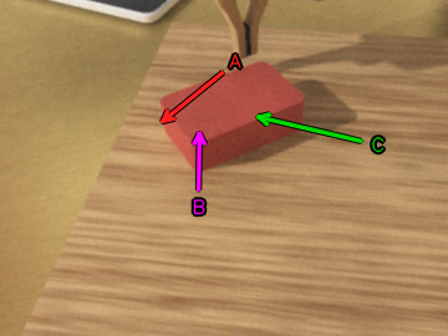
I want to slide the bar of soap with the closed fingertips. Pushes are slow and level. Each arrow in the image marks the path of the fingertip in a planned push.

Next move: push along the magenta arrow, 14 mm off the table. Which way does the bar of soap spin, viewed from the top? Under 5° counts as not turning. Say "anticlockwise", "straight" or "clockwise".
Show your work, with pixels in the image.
The push goes from (198, 189) to (199, 133).
In the image, it goes mostly up.
The center of mass is at (232, 113).
The push's line passes left of the center of mass.
Pushing up, left of the center of mass, turns it clockwise.
Answer: clockwise
